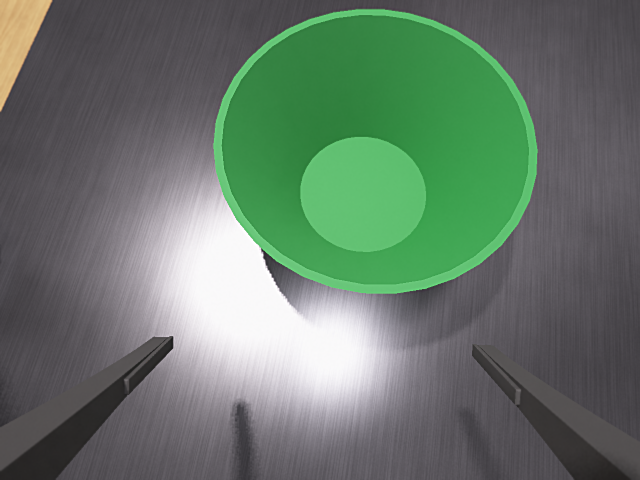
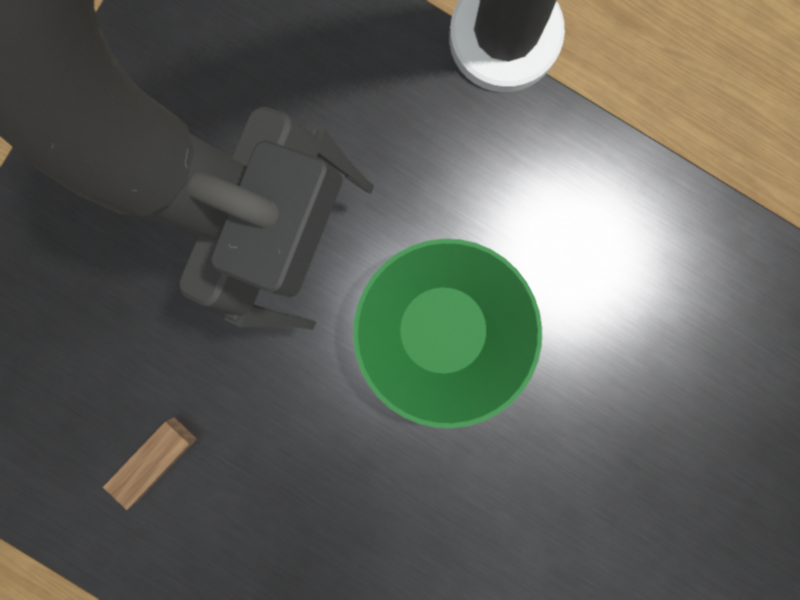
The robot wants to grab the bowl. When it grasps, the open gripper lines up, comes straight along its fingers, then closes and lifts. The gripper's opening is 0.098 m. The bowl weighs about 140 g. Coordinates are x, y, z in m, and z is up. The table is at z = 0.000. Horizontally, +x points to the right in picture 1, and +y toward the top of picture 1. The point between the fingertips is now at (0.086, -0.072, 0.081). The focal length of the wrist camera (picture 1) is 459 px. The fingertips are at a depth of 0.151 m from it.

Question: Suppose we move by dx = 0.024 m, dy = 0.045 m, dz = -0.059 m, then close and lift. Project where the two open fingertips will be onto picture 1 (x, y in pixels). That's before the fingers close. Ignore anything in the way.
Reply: (269, 260) and (473, 265)

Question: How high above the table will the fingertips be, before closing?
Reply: 0.022 m

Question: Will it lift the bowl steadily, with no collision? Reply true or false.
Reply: false
